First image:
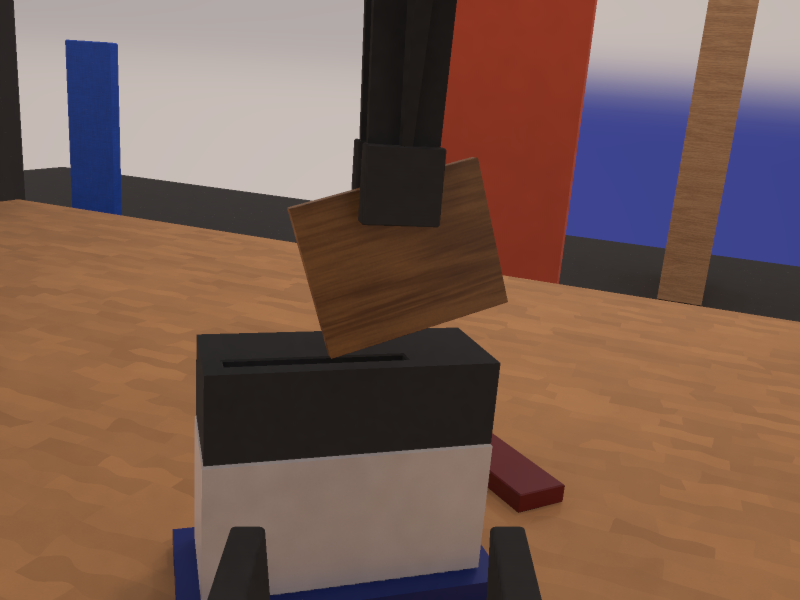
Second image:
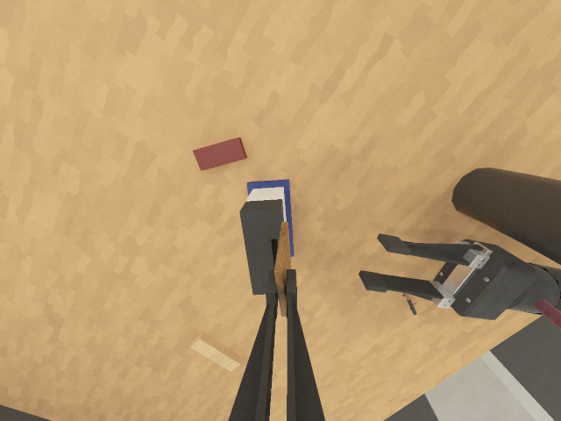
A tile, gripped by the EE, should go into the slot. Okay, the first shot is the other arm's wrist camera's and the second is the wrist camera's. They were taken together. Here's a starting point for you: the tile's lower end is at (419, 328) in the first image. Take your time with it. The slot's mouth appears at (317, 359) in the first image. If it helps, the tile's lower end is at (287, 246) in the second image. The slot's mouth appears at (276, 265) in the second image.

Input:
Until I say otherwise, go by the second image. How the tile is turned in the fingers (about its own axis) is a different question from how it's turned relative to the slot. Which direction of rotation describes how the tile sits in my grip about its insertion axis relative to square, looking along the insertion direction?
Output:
Counterclockwise
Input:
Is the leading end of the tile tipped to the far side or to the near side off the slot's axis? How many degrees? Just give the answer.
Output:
17° to the near side
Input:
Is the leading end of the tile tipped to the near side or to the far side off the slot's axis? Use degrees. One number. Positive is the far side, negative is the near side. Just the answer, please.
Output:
-17
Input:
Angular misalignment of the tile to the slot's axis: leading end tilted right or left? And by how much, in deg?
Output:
3° right
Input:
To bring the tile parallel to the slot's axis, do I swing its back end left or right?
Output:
right
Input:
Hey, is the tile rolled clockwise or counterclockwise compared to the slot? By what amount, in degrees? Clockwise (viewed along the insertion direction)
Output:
1° clockwise
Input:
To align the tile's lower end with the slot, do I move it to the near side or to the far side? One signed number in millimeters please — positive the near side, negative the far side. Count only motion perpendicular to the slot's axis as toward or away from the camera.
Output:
-34.1
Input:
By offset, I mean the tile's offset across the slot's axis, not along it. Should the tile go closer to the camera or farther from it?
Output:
Farther
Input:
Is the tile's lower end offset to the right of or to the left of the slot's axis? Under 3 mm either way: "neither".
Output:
right
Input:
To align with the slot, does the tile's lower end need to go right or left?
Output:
left
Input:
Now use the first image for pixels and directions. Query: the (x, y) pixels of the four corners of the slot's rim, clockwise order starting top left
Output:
(222, 360), (402, 353), (407, 359), (223, 366)
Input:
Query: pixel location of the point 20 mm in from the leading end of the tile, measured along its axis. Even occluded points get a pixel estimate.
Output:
(406, 274)
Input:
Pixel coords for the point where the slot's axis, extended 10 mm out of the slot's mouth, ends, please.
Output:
(318, 333)
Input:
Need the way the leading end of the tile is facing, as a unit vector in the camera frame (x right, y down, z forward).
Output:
[0.23, 0.94, 0.26]
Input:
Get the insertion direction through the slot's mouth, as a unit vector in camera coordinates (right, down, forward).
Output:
[-0.07, 0.96, 0.27]
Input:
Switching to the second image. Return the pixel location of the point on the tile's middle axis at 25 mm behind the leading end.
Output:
(284, 268)
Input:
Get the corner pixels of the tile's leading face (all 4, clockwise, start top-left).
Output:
(281, 221), (288, 221), (291, 267), (286, 267)
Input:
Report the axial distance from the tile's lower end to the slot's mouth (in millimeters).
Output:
15.8
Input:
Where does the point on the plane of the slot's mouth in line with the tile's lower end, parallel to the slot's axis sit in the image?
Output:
(287, 239)
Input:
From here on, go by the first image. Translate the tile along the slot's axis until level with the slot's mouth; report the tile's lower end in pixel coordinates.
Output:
(415, 370)
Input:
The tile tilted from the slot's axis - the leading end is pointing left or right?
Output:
right
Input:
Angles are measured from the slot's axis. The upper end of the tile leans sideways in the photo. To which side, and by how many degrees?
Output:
Left, 18°
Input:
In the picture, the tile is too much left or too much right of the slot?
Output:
Too much right
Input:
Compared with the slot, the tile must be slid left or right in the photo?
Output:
Left
